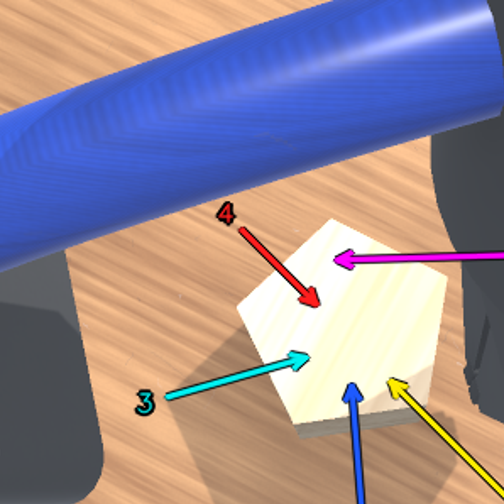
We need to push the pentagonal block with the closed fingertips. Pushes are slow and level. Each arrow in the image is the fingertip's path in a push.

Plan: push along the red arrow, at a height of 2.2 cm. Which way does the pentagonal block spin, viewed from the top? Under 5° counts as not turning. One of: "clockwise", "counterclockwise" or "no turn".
no turn
